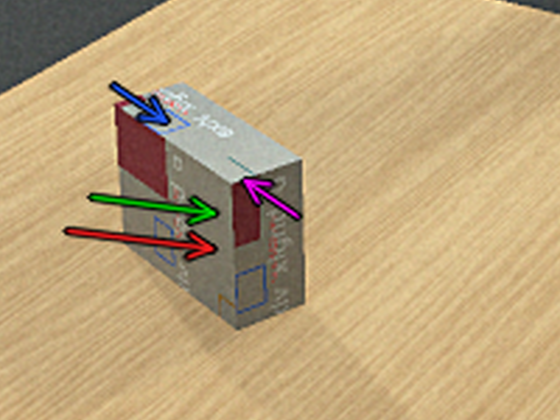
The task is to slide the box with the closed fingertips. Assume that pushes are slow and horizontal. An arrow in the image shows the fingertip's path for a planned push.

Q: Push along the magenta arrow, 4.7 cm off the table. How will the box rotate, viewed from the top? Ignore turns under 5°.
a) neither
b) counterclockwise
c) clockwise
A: a
